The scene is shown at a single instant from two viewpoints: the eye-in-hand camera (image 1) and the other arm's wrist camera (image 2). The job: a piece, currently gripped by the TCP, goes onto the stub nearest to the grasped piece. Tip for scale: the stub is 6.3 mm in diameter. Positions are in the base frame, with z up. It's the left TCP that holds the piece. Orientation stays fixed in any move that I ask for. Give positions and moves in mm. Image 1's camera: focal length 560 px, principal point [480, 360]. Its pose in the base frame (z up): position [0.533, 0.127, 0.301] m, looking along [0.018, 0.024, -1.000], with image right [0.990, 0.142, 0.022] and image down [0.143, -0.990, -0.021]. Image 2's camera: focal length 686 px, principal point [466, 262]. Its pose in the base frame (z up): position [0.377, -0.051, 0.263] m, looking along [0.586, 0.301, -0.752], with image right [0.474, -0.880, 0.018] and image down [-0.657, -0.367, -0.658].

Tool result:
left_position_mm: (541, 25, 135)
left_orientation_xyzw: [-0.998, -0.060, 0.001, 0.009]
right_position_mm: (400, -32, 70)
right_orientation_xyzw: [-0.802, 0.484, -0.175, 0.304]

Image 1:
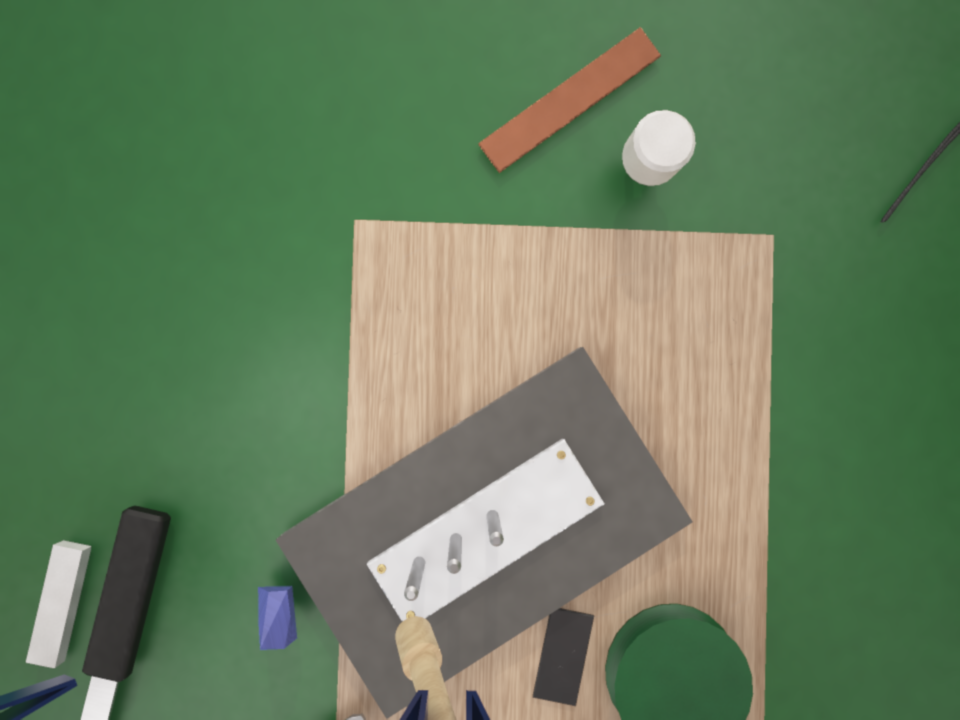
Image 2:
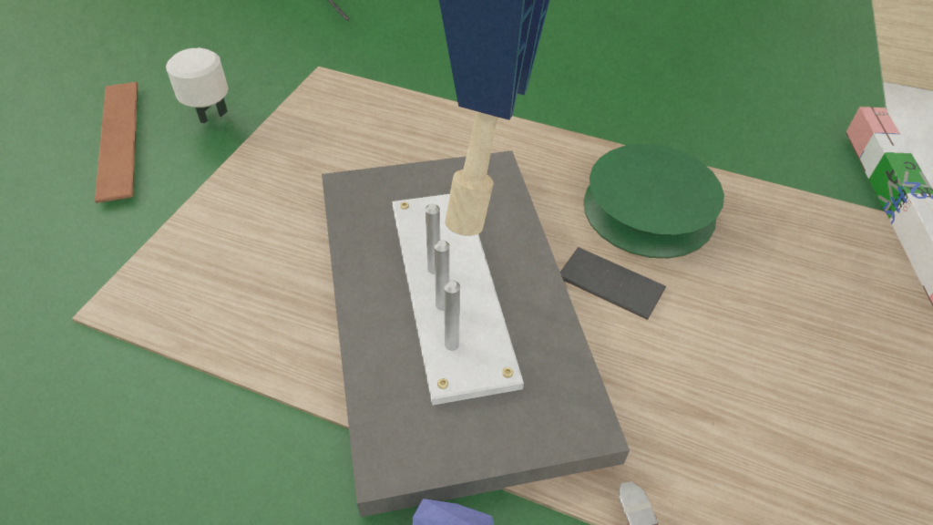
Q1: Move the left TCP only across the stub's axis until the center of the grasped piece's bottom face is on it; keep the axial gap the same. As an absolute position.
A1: (537, 27, 135)
